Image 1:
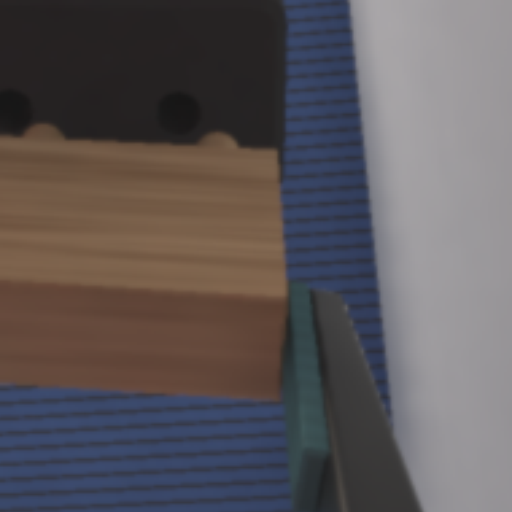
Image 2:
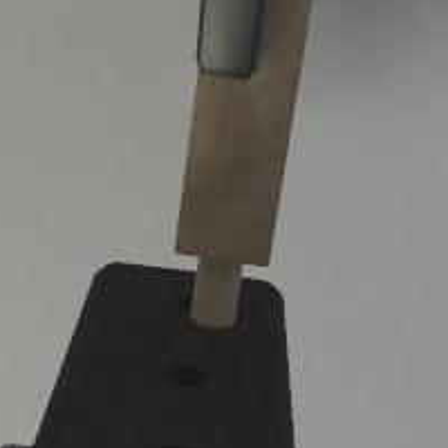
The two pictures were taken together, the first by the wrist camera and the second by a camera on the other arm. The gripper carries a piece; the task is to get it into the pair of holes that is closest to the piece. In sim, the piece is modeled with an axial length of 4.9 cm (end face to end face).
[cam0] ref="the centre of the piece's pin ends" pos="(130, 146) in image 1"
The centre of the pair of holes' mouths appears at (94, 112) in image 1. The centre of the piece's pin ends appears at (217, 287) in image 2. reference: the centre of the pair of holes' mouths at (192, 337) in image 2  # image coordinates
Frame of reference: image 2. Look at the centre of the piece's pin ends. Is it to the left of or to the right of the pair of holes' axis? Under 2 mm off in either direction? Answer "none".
right
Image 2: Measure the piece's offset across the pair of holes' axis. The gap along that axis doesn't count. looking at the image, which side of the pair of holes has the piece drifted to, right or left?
right
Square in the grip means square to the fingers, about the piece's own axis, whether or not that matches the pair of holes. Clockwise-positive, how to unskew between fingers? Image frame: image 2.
+6.1°
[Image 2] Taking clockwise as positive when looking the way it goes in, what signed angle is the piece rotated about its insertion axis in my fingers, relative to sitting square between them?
-6.1°
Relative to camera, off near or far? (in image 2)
Far
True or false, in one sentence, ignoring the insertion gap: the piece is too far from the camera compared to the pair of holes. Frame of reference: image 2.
True, it is too far from the camera.
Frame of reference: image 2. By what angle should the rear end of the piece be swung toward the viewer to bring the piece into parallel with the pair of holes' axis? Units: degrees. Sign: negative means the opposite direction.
-0.7
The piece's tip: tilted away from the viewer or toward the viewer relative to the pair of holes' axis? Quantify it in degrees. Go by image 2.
away, 0.7 degrees
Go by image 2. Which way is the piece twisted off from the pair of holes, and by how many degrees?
Clockwise, 1.7°
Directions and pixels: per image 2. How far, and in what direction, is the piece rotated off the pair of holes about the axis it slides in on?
1.7 degrees clockwise
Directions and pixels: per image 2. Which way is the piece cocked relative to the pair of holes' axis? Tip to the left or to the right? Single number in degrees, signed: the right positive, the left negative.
-1.1
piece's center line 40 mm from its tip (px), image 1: (102, 294)
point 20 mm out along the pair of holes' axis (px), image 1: (80, 168)
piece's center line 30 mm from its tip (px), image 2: (246, 91)
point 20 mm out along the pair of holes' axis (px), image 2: (208, 208)
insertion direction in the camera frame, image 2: [-0.11, 0.94, 0.31]
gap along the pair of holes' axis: 6.1 mm
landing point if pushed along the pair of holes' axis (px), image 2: (212, 324)
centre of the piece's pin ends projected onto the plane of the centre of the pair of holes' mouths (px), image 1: (133, 130)
